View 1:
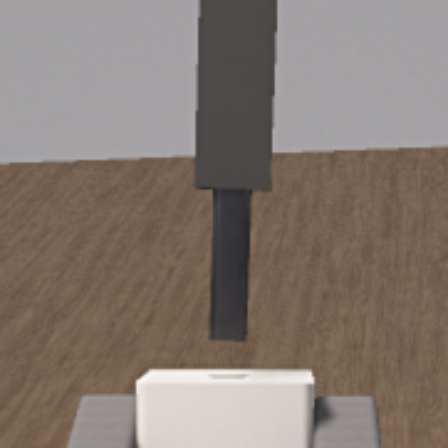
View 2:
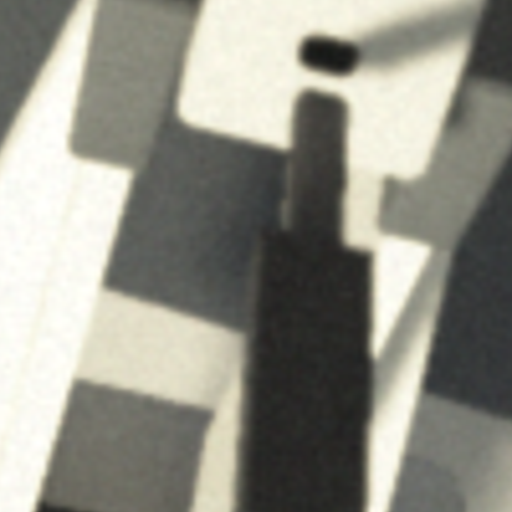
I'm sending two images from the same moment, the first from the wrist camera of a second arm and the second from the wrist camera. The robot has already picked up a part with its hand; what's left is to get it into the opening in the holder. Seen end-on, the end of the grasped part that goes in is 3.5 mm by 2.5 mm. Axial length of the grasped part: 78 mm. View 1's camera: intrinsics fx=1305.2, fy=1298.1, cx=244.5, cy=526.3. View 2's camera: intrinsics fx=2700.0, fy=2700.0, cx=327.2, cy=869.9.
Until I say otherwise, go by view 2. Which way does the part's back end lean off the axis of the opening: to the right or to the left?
right

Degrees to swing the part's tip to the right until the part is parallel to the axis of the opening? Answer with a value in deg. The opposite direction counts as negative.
1.8

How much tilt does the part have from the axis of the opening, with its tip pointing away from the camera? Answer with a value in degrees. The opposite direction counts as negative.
-1.0

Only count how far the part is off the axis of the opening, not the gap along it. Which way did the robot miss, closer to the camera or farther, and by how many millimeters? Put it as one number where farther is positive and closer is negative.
+1.1 mm

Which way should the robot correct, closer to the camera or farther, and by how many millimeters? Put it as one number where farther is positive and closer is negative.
-1.1 mm
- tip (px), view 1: (227, 340)
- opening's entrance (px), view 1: (228, 376)
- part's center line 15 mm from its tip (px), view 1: (233, 175)
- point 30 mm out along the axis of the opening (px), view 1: (227, 45)
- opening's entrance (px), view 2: (328, 55)
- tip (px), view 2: (320, 105)
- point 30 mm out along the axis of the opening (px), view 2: (294, 394)
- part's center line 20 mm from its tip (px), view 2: (309, 333)
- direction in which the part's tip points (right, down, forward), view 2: [0.03, -0.81, 0.58]
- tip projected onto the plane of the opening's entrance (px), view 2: (324, 70)
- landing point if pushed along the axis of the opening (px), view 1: (227, 377)
